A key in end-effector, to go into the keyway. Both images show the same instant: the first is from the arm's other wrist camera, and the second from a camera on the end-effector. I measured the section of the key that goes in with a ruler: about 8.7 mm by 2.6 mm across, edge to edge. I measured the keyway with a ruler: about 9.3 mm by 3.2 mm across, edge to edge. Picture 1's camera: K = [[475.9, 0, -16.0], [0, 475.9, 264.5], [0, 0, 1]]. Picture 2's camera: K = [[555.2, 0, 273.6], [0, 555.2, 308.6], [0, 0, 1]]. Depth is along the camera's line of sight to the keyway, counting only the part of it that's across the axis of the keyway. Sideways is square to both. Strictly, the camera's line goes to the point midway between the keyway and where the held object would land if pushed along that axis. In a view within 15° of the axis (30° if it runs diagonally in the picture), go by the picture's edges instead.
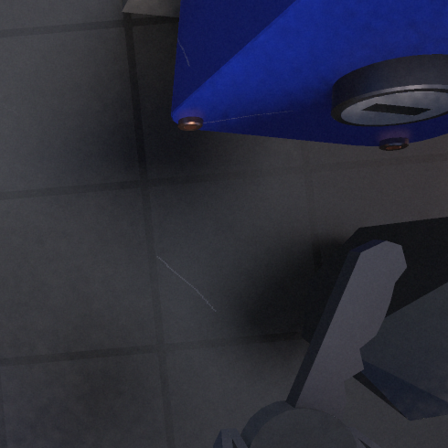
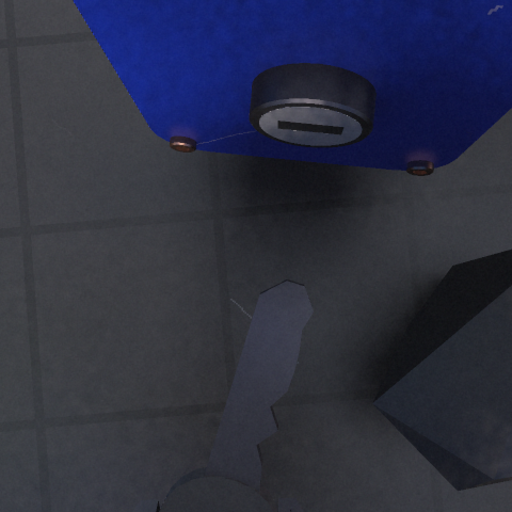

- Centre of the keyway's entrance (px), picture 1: (395, 109)
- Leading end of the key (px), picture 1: (387, 242)
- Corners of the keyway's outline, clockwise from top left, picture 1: (360, 110), (376, 103), (432, 108), (415, 115)
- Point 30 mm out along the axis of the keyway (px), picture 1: (383, 288)
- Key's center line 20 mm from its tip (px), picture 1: (339, 353)
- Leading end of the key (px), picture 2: (295, 282)
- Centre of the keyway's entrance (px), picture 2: (310, 127)
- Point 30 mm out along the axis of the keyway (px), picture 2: (289, 336)
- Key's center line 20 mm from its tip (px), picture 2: (254, 412)
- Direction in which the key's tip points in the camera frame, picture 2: [0.30, -0.95, -0.14]
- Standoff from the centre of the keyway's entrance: 22.4 mm
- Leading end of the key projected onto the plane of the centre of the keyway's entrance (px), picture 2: (311, 127)
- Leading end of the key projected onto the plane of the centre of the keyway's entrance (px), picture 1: (396, 109)
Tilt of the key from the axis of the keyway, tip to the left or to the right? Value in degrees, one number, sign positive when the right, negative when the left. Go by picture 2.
12
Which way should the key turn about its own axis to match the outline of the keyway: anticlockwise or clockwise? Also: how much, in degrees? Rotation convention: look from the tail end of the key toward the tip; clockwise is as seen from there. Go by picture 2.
0°
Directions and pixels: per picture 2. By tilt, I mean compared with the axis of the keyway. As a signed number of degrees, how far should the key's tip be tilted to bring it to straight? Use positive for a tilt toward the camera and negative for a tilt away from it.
-10°
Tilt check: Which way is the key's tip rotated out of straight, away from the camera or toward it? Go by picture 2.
The tip is rotated 10° toward the camera.
